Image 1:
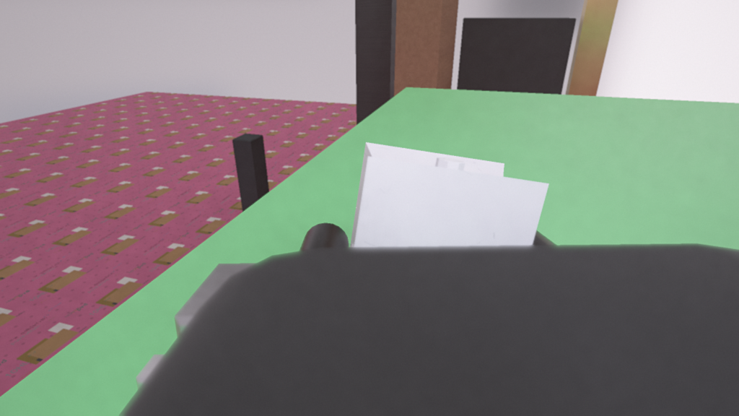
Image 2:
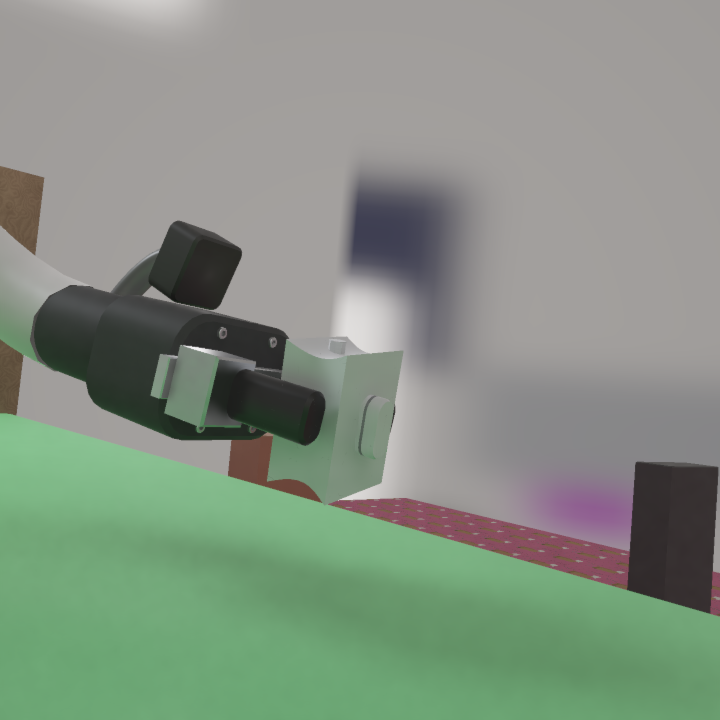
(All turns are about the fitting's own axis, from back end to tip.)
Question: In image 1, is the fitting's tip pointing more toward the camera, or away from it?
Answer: away

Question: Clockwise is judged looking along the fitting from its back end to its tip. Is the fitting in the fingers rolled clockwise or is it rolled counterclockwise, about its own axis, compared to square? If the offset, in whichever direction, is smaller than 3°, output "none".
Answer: clockwise

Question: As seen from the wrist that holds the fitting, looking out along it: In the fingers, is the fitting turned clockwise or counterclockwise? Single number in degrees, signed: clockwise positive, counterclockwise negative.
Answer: 9.0

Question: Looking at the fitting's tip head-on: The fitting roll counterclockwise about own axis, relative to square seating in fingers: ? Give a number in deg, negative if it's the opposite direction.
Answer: 9.0
